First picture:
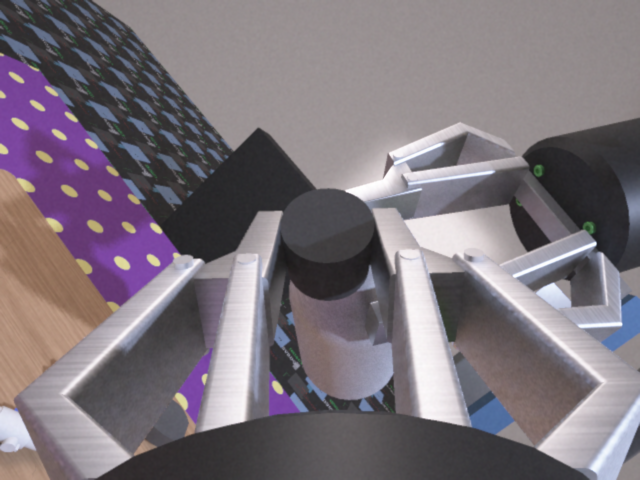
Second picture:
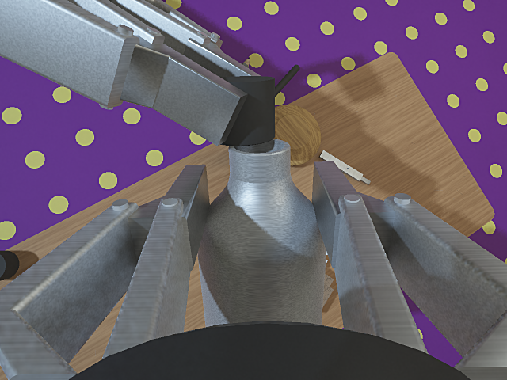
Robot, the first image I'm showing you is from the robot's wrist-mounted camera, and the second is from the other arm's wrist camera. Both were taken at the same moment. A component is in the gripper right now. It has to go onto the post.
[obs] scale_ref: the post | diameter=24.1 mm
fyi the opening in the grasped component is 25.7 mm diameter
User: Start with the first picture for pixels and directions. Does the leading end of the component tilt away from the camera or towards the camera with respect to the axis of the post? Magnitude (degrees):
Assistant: 0.0 deg
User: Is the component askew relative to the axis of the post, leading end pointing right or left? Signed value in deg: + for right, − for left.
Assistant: 0.0
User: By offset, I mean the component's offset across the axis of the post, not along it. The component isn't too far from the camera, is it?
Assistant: No, it isn't.
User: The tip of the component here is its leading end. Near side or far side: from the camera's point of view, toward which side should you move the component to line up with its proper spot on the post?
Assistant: Far side
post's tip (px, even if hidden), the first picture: (356, 238)
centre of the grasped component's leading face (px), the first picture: (328, 264)
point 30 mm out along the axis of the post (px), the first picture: (360, 181)
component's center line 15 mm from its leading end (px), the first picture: (327, 239)
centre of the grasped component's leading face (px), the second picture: (241, 137)
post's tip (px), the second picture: (259, 145)
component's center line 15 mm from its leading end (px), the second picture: (240, 101)
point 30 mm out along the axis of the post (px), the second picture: (257, 63)
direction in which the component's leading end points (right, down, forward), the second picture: [0.02, 0.92, 0.39]
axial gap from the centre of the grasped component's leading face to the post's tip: 0.1 mm
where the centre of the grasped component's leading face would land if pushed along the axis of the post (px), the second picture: (241, 137)
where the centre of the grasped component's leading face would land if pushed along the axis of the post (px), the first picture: (328, 264)
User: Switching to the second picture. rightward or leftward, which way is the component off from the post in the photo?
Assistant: leftward
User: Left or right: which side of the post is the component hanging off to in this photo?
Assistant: left
